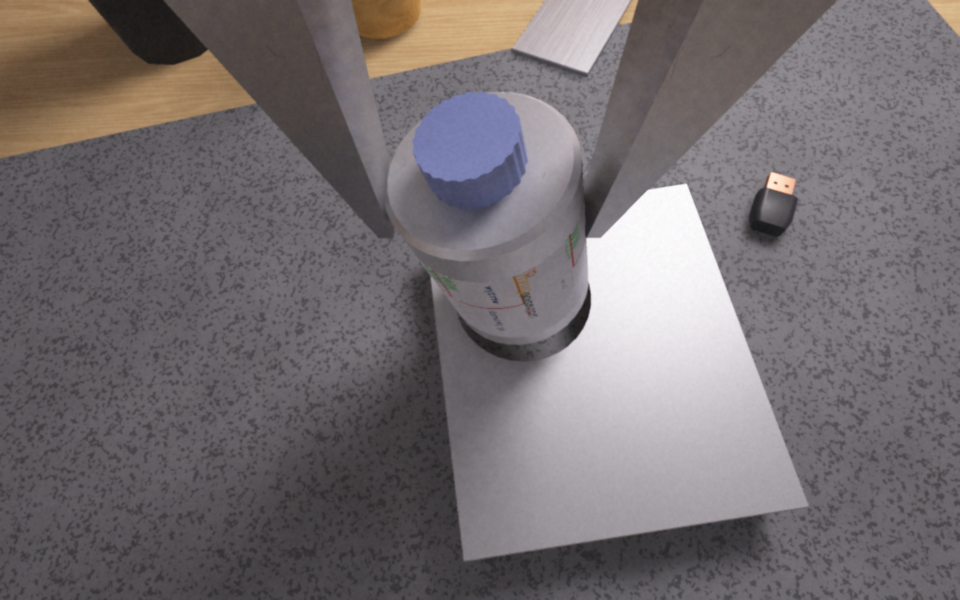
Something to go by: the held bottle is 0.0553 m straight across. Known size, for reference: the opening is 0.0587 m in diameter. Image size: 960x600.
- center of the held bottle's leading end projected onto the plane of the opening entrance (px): (519,292)
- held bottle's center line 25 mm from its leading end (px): (508,252)
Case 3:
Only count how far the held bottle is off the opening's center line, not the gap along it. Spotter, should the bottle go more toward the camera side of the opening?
Yes
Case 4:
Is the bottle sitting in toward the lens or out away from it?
out
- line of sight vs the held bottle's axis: 26.3°
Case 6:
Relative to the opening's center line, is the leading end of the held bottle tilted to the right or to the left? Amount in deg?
9.5° right
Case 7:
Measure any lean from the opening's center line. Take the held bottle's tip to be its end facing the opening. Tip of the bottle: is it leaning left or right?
Right.
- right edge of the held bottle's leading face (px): (583,279)
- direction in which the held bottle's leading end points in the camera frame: [0.23, 0.38, 0.90]
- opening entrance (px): (522,295)
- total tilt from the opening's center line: 9.5°
